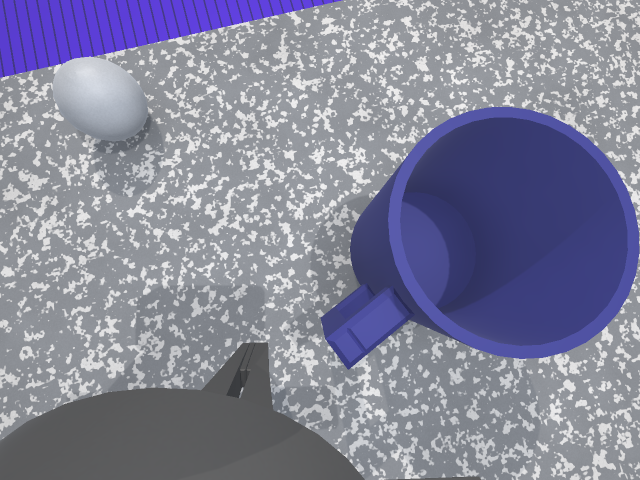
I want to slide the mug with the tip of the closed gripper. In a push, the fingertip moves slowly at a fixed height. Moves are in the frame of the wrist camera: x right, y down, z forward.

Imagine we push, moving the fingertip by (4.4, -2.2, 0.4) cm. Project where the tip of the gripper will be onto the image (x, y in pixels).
(351, 300)

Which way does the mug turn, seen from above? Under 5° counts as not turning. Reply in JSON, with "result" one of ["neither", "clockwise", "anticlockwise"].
{"result": "neither"}

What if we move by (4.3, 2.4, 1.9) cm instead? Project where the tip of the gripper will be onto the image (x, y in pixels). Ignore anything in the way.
(345, 381)
